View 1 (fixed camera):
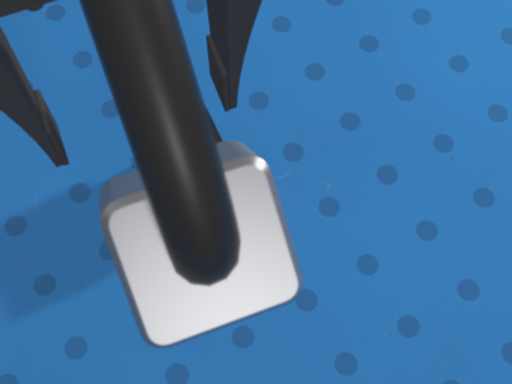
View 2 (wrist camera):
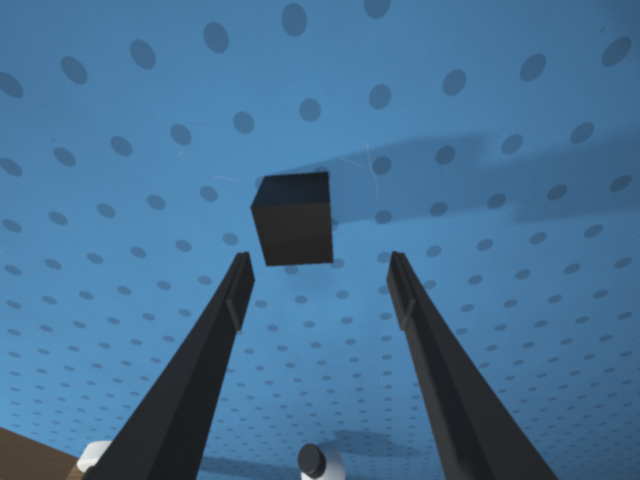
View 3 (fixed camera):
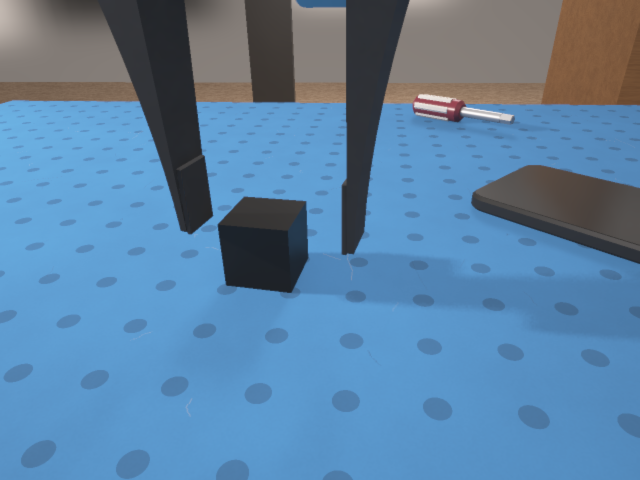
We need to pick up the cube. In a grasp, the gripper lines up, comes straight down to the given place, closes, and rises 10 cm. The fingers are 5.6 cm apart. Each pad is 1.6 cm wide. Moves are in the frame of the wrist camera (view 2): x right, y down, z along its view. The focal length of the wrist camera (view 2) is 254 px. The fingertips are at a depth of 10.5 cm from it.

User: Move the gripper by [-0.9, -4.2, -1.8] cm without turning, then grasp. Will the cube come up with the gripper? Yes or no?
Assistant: No

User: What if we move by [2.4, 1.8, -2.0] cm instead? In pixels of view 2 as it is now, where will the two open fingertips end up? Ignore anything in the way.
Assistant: [307, 325] and [475, 325]

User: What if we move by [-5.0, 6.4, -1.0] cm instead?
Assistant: [111, 439] and [261, 439]

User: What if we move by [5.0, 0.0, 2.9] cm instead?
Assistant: [361, 260] and [468, 260]

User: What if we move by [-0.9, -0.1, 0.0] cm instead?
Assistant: [229, 263] and [365, 262]
